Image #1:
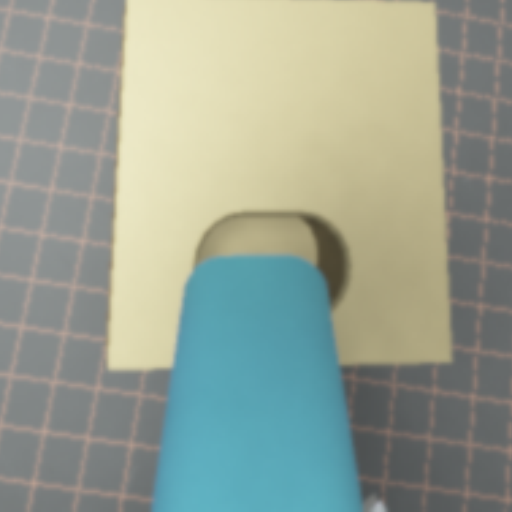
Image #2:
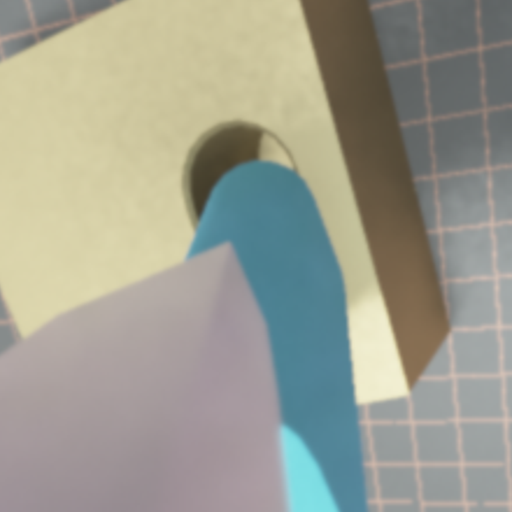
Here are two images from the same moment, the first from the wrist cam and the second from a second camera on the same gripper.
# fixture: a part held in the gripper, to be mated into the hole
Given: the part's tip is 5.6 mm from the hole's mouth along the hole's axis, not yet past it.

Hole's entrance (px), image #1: (273, 266)
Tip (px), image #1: (255, 298)
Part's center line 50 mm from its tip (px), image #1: (256, 443)
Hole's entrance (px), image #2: (252, 228)
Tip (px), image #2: (277, 255)
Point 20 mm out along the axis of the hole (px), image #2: (201, 258)
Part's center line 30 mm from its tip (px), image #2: (270, 319)
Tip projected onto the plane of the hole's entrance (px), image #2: (289, 247)
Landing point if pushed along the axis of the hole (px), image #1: (251, 295)
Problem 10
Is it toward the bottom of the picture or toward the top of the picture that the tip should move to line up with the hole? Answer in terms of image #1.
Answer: Up
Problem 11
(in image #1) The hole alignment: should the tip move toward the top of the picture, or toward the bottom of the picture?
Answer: Up
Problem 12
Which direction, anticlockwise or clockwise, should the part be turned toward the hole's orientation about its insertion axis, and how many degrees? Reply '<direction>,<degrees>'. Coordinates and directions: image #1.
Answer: clockwise,3
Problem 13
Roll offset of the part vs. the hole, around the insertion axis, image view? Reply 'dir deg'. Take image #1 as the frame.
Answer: ccw 3
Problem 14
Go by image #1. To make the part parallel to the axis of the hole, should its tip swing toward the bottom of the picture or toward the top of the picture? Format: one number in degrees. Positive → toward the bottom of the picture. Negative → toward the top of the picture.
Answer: 18
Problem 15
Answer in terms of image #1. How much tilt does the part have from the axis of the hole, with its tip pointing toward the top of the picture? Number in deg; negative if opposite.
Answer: 18
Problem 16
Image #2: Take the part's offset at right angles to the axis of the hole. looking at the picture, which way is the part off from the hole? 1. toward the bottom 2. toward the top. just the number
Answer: 1
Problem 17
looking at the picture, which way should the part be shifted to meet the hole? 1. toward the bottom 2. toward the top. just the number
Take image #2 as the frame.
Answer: 2
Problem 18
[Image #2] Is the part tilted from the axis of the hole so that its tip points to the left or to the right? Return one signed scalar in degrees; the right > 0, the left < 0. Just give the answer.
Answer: -20
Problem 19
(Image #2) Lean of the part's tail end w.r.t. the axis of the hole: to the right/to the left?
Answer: Right
